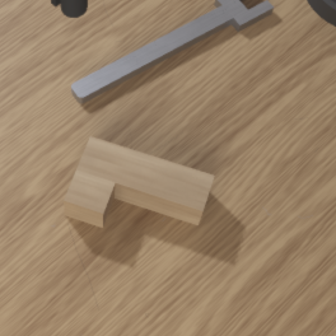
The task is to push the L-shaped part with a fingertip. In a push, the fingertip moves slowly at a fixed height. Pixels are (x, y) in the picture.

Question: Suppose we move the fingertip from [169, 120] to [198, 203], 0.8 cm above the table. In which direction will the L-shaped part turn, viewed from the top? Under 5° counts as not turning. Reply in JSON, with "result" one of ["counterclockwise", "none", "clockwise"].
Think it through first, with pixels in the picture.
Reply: In the picture, it goes mostly down.
The center of mass is at [132, 184].
The push's line passes right of the center of mass.
Pushing down, right of the center of mass, turns it clockwise.
Answer: {"result": "clockwise"}
